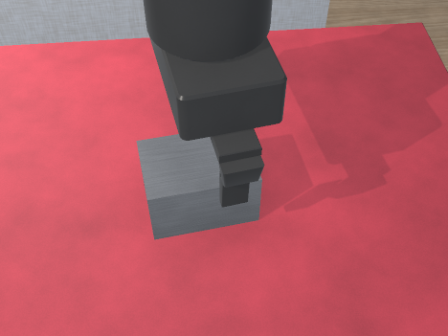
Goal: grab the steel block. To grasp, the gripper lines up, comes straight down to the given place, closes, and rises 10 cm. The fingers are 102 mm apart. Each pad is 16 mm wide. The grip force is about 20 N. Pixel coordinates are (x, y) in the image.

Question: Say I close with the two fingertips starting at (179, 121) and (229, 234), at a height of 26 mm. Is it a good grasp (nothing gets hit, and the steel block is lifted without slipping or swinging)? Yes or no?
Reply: Yes
